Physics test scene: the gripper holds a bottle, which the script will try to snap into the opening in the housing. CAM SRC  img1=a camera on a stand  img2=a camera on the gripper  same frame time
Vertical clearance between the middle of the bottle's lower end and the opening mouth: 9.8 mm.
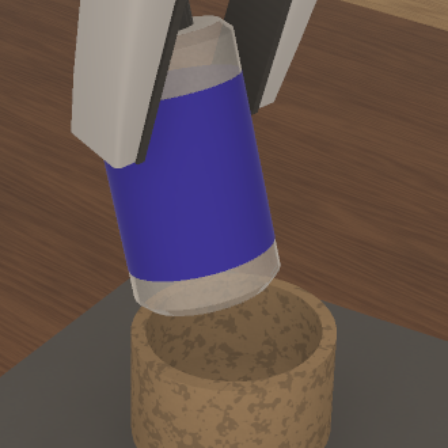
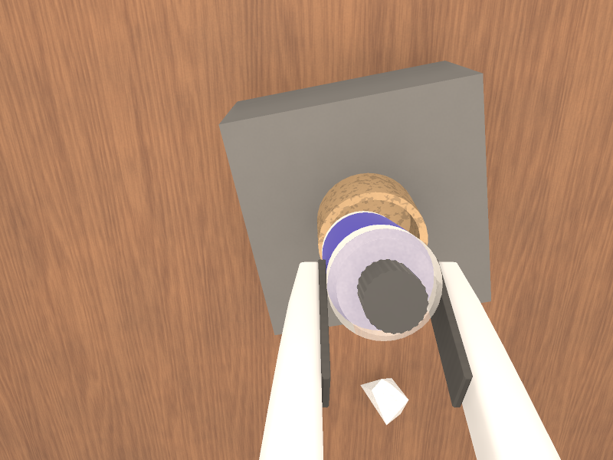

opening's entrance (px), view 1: (234, 327)
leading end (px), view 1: (209, 288)
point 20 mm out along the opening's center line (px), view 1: (237, 234)
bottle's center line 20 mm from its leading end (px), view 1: (188, 185)
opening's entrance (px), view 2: (372, 243)
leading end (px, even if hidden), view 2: (362, 251)
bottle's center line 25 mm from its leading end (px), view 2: (372, 266)
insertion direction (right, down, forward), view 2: [0.00, -0.41, 0.91]
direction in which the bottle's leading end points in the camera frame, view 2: [0.00, -0.13, 0.99]
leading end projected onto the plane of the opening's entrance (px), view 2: (359, 238)
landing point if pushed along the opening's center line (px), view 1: (208, 334)

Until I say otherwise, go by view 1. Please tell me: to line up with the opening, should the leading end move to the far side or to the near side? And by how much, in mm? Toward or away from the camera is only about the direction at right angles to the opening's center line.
2.2 mm to the far side

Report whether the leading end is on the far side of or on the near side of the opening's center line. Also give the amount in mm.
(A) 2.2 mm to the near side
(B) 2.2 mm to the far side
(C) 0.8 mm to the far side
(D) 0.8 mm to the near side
A

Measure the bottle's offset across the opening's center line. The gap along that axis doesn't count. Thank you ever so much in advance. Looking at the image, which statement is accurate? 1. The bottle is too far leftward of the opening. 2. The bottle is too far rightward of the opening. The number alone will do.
1

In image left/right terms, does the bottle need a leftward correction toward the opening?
No

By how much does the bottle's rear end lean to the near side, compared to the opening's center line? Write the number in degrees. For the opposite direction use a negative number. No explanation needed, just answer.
-11

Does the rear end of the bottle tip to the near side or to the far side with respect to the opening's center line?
far side

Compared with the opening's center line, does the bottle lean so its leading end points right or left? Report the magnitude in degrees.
13° right
